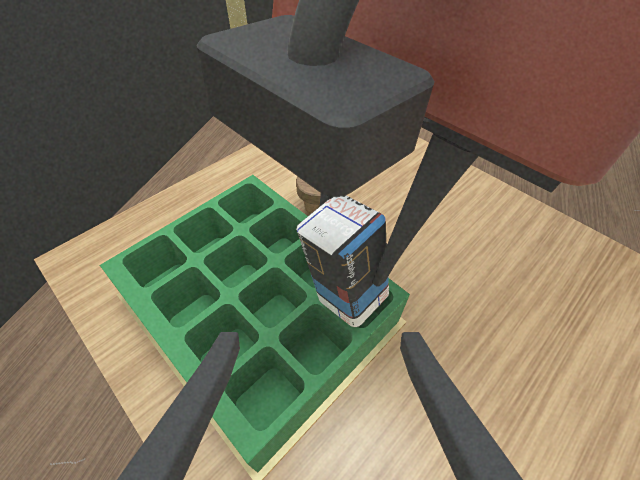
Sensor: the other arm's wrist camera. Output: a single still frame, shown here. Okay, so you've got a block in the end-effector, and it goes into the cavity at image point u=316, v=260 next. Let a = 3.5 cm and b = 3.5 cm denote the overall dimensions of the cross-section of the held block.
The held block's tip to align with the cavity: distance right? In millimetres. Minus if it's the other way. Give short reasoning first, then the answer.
Bottom at (353, 295), cavity at (316, 260)
Gap along the axis ≈ 13.0 mm
Pushed straight in, it lands at (351, 305)
Its miss has a component of 38.9 px right
Scale that way ≈ 1.42 px/mm
Offset = 38.9 / 1.42 = 27.4 mm
So: -27.4
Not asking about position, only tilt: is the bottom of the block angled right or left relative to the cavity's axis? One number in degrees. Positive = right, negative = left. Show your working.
Bottom at (353, 295)
50 mm back along its center line: (344, 245)
If it were straight, that would be at (361, 249)
The difference has a component of 17.0 px left
At about 1.86 px/mm, that's 17.0 / 1.86 = 9.1 mm
Its upper end leans asin(9.1 / 50) = 10° that way, so its bottom points right
So: 10
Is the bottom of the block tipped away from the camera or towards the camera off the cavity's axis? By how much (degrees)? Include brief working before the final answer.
If it were straight, the block would be seen about 30° from end-on
It's seen about 33° from end-on
Its upper end leans 33 - 30 = 3° away from the camera, so its bottom points towards the camera
So: Towards, 3 degrees
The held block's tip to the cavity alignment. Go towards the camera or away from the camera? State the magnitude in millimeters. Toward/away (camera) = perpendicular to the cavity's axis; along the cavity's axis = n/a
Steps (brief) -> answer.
Bottom at (353, 295), cavity at (316, 260)
Gap along the axis ≈ 13.0 mm
Pushed straight in, it lands at (351, 305)
Its miss has a component of 41.7 px towards the camera
Scale that way ≈ 1.21 px/mm
Offset = 41.7 / 1.21 = 34.5 mm
So: Away, 34.5 mm
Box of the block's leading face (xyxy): [317, 266, 390, 328]
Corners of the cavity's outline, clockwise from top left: (281, 260), (316, 233), (351, 260), (316, 291)
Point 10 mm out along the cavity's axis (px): (316, 252)
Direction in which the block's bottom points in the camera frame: [0.17, 0.65, 0.74]
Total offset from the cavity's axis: 44.1 mm
